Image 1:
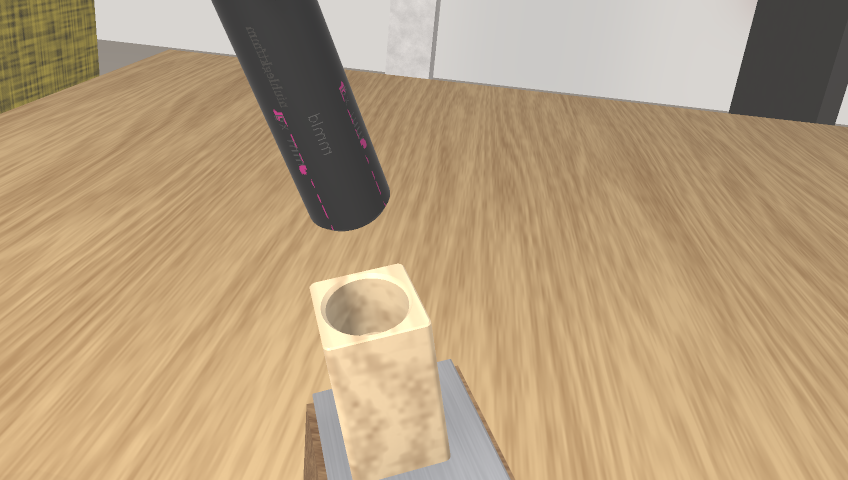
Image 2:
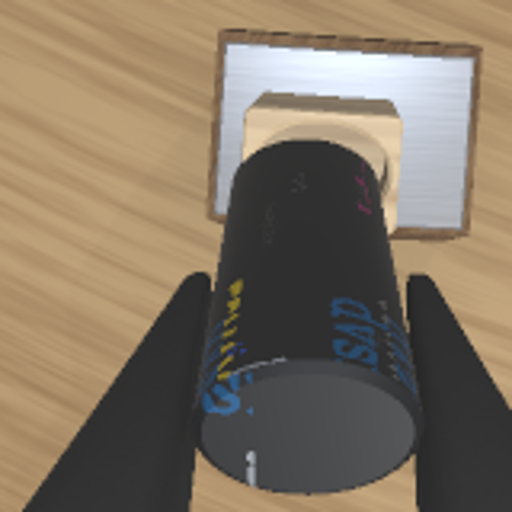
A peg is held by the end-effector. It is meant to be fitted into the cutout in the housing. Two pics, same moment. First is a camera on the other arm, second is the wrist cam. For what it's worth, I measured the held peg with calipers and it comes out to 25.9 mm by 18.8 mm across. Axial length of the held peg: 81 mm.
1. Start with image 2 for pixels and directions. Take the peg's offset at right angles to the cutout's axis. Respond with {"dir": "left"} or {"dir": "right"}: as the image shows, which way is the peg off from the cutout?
{"dir": "left"}

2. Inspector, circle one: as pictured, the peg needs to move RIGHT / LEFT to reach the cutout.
Right

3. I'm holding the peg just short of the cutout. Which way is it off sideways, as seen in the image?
Left.

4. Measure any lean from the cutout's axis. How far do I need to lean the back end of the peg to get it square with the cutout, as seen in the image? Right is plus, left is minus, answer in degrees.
-2°

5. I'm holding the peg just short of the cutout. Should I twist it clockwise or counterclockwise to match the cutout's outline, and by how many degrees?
Clockwise, 4 degrees.

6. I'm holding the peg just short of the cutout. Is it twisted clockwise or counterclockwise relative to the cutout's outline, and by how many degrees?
Counterclockwise, 4 degrees.

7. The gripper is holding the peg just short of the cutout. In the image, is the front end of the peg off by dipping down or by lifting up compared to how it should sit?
up

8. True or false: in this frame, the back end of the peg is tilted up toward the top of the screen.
False

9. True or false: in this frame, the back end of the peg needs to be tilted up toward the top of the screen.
True

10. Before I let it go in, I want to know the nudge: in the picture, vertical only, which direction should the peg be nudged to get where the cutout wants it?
Down

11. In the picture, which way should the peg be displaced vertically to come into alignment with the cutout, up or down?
Down

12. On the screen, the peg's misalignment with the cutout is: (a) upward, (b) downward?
(a) upward
